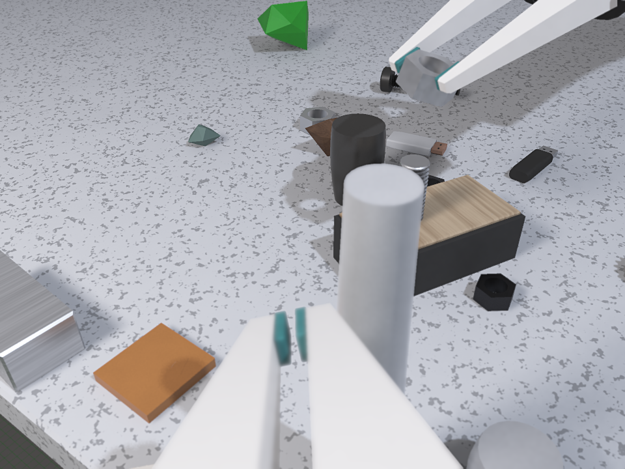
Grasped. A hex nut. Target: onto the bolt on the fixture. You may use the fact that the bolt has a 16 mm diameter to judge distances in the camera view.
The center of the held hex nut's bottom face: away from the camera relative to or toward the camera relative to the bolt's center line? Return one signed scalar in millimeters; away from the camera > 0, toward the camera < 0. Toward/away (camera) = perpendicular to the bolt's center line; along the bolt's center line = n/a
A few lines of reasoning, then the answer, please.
Leading end at (424,90), bolt at (415,161)
Gap along the axis ≈ 38.4 mm
Pushed straight on, it lands at (416,160)
Its miss has a component of 0.8 px away from the camera
Scale that way ≈ 0.94 px/mm
Offset = 0.8 / 0.94 = 0.9 mm
Answer: 0.9
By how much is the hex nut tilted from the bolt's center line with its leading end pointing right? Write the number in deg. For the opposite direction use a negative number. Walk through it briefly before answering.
Leading end at (424,90)
10 mm back along its center line: (432,72)
If it were straight, that would be at (426,70)
The difference has a component of 6.1 px right
At about 2.14 px/mm, that's 6.1 / 2.14 = 2.9 mm
Its back end leans asin(2.9 / 10) = 17° that way, so its leading end points left
Answer: -17
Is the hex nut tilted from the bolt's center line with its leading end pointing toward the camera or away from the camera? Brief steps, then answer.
Leading end at (424,90)
10 mm back along its center line: (432,72)
If it were straight, that would be at (426,70)
The difference has a component of 0.3 px toward the camera
At about 0.78 px/mm, that's 0.3 / 0.78 = 0.4 mm
Its back end leans asin(0.4 / 10) = 2° that way, so its leading end points away from the camera
Answer: away
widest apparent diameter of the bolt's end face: 28 px
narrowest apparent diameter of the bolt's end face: 14 px
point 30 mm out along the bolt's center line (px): (421,107)
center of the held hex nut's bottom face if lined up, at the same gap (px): (423,91)
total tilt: 17 deg
